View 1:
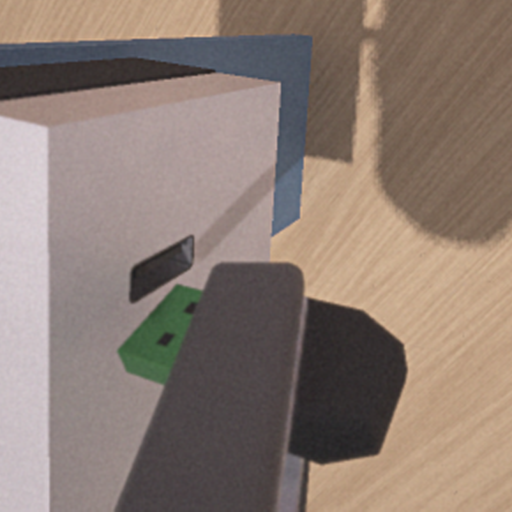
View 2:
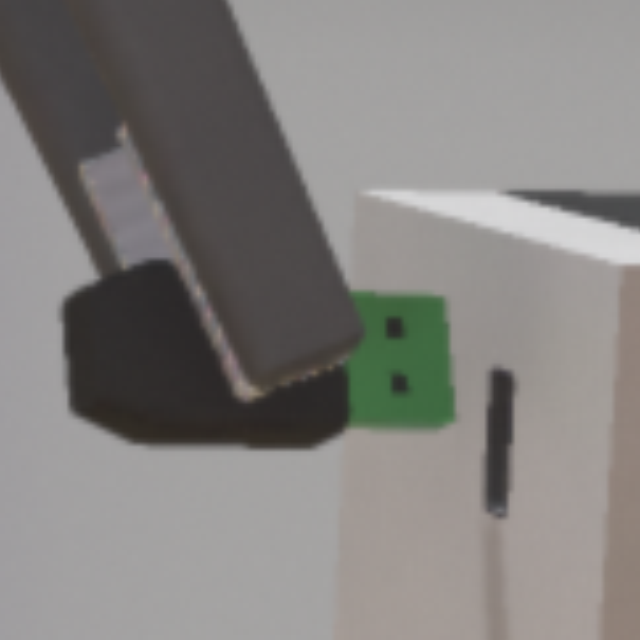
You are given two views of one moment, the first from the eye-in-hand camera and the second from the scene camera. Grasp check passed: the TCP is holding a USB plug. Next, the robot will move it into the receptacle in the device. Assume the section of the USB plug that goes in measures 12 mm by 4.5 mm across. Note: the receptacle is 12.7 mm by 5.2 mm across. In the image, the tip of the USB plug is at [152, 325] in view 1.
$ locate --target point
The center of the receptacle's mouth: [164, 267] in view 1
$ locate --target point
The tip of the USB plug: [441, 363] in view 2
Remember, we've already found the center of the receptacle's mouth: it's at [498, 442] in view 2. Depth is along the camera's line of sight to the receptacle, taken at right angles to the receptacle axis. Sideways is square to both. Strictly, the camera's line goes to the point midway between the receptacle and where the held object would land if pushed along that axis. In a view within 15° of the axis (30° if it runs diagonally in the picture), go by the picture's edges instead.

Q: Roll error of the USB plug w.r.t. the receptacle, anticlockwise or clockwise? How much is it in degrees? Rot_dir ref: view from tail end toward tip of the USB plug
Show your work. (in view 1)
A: Across its tip, its midline runs from [120, 361] to [180, 293]
Matched to the receptacle, that would run from [117, 348] to [182, 305]
So it's rolled about 20° anticlockwise
Answer: 20° anticlockwise
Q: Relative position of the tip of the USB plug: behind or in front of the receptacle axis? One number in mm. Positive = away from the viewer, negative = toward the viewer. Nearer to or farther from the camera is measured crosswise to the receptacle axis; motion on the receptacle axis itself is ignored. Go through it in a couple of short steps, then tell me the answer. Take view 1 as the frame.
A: View 1: tip at [152, 325], receptacle at [164, 267]
View 2: tip at [441, 363], receptacle at [498, 442]
Let g be the gap along the axis, d the offset away from view 1's camera, and s the offset downward in view 1
s ≈ 7.8 mm
In view 1 it looks 1.8 mm out along the axis: 0.81 g + 0.59 d - 0.03 s = 1.8
In view 2 it looks -7.2 mm across the axis (down is positive): 0.7 d - 0.71 s = -7.2
Solving: g = 4.2 mm, d = -2.4 mm
Answer: -2.4
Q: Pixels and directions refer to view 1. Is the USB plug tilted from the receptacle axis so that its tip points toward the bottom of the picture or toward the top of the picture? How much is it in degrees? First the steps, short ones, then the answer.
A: Tip at [152, 325]
30 mm back along its center line: [342, 381]
If it were straight, that would be at [344, 398]
The difference has a component of 15.5 px toward the top of the picture
At about 9.46 px/mm, that's 15.5 / 9.46 = 1.6 mm
Its tail end leans asin(1.6 / 30) = 3° that way, so its tip points toward the bottom of the picture
Answer: 3° down
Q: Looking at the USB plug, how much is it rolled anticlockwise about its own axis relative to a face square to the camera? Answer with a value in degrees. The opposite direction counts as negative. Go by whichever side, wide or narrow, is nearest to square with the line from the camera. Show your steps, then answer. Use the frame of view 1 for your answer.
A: Across its tip, its midline runs from [120, 361] to [180, 293]
Square to the camera, that would run from [132, 371] to [170, 282]
So it's rolled about 31° clockwise
Answer: -31
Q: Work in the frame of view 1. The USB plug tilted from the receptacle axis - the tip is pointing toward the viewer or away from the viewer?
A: Away
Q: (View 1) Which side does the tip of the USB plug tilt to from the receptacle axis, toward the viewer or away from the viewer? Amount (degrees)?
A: 4° away
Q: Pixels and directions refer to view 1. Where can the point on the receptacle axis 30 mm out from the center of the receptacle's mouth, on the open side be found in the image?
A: [339, 324]
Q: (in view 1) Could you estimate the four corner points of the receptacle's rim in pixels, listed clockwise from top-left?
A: [132, 268], [192, 236], [191, 265], [131, 302]
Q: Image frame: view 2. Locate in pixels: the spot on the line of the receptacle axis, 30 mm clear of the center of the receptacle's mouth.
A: [190, 439]
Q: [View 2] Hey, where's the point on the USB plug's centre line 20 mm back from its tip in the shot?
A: [244, 356]
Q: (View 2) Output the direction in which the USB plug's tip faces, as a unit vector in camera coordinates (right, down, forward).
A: [0.85, -0.03, 0.53]
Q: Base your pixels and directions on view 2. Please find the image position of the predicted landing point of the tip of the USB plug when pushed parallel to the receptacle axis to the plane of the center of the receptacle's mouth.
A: [483, 364]
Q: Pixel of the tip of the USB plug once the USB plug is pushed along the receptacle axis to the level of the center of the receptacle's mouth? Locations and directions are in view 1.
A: [129, 316]
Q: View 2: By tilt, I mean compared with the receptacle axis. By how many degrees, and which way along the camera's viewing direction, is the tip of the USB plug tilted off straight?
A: 5° away from the camera
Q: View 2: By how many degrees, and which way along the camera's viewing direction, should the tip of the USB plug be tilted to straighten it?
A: 5° toward the camera
